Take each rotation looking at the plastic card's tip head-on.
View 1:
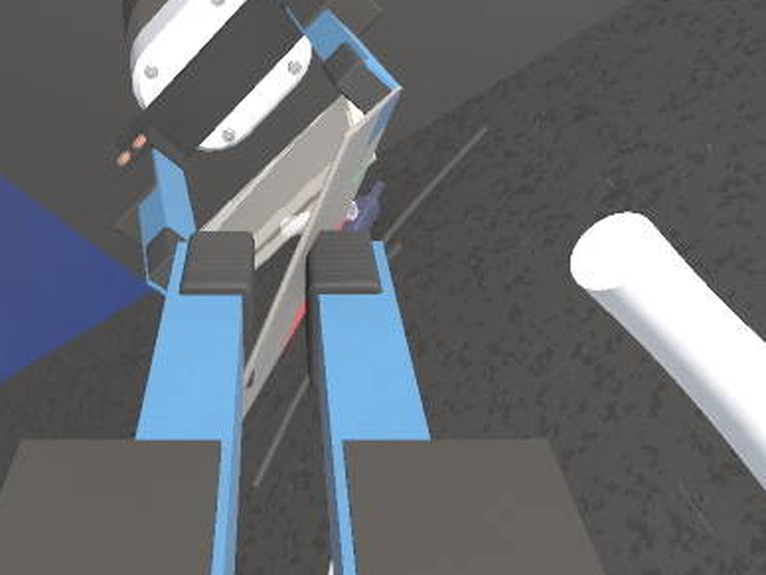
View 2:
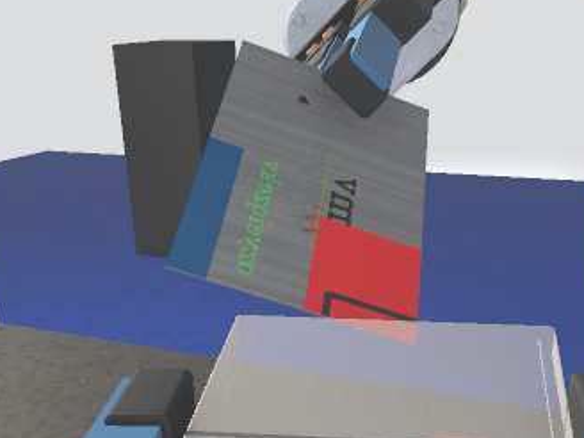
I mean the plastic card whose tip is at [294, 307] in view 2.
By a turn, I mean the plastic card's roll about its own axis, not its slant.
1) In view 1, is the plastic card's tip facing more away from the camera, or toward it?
away
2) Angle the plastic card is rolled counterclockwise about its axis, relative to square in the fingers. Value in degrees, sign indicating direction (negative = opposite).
+23
